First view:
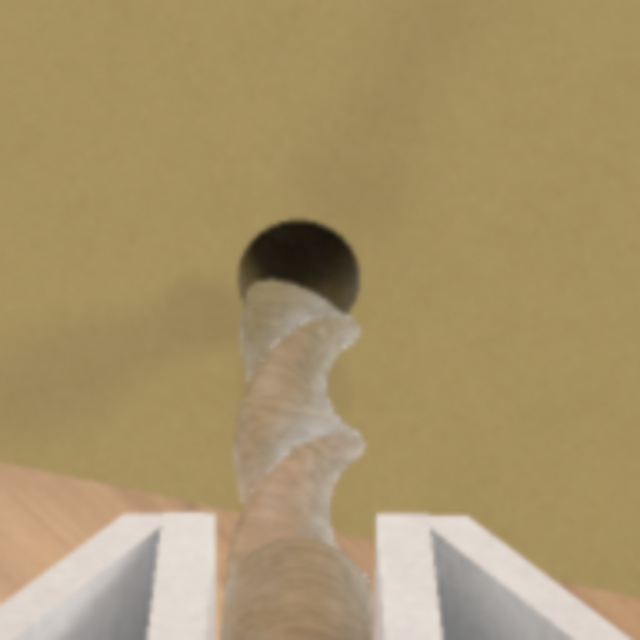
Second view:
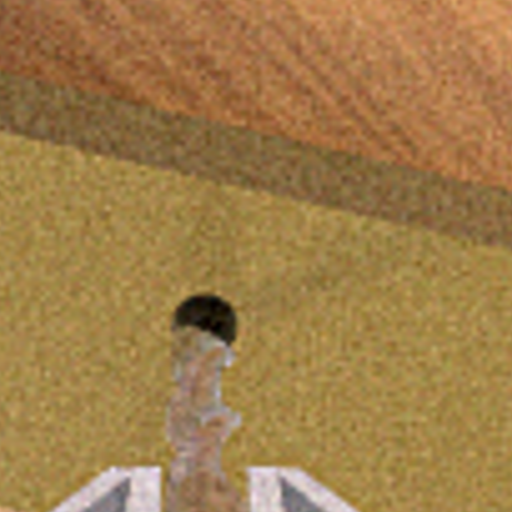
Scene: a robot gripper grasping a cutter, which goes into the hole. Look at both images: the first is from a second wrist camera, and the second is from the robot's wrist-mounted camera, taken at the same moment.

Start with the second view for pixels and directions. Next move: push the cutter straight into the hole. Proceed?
Yes. It's lined up and straight, so guide it straight in.
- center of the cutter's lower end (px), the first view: (300, 315)
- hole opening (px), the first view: (298, 278)
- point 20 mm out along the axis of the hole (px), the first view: (298, 399)
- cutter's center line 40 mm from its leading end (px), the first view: (296, 607)
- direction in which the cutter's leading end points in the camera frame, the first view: [0.00, -0.42, 0.91]
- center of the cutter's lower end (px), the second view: (203, 346)
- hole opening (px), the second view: (204, 325)
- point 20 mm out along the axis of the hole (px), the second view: (204, 393)
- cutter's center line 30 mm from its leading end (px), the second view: (203, 462)
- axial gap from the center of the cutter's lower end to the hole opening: 6.5 mm
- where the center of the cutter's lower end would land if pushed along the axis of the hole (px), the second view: (203, 325)
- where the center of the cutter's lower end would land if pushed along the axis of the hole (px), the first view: (300, 278)
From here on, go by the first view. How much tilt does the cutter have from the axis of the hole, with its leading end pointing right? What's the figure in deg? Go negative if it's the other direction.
0.2
